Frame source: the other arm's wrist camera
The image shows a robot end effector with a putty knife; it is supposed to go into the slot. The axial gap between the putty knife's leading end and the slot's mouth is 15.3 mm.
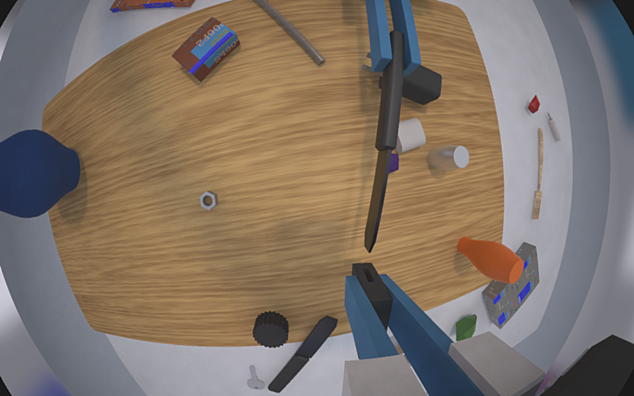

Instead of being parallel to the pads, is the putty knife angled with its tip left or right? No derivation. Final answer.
Left
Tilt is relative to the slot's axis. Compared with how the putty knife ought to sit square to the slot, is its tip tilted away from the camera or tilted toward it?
Toward it
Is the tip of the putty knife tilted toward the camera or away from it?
toward
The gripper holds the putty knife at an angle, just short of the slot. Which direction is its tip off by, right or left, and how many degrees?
Left, 8 degrees
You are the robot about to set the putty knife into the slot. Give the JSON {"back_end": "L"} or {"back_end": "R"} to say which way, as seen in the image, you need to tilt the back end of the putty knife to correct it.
{"back_end": "L"}
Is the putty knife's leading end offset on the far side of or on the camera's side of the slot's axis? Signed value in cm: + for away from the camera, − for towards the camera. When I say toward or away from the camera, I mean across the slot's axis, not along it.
0.18
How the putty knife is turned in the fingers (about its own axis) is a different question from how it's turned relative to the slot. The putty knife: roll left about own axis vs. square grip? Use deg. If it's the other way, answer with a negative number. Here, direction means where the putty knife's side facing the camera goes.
0
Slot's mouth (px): (367, 274)
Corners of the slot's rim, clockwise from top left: (361, 267), (367, 267), (374, 281), (368, 281)
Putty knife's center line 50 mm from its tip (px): (382, 163)
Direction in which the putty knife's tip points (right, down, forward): [-0.14, 0.98, 0.15]
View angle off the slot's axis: 63°
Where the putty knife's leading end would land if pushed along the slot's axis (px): (365, 272)
